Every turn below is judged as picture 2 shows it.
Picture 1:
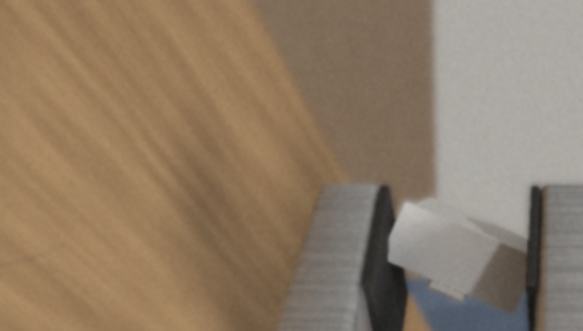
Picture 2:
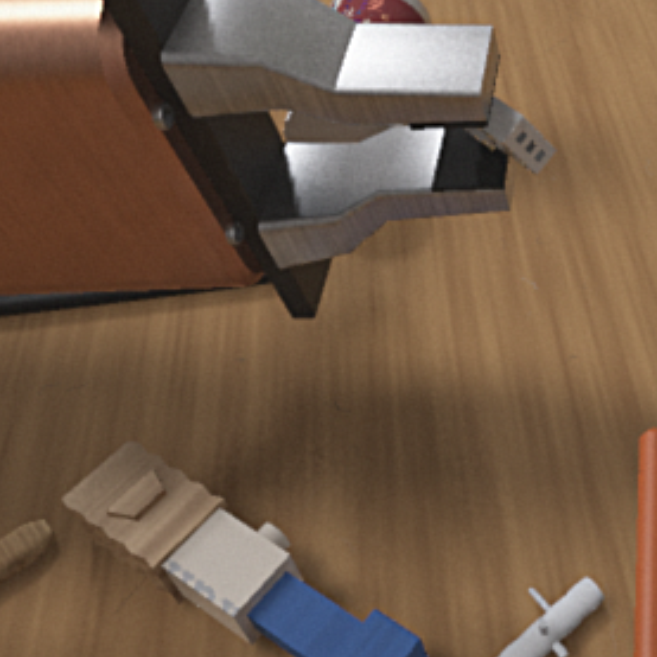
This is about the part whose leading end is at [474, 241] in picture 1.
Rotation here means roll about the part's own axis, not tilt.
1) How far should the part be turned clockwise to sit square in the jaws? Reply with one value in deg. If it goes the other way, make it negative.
23

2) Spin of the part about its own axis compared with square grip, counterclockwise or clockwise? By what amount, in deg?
23° counterclockwise
